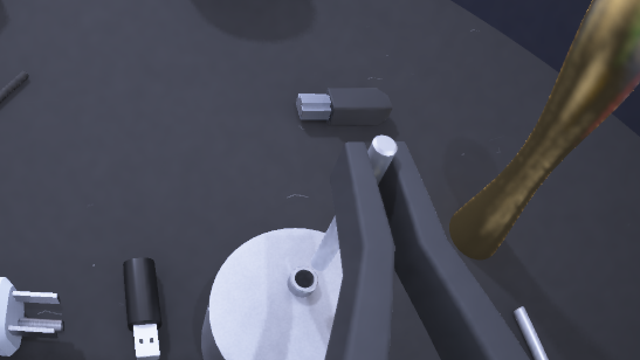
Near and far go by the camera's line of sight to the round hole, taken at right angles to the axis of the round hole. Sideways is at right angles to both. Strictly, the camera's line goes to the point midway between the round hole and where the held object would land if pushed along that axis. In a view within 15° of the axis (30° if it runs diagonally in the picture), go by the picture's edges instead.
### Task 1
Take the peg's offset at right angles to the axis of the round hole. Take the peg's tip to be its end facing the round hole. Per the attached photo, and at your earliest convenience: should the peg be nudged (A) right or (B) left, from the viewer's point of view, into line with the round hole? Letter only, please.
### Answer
B
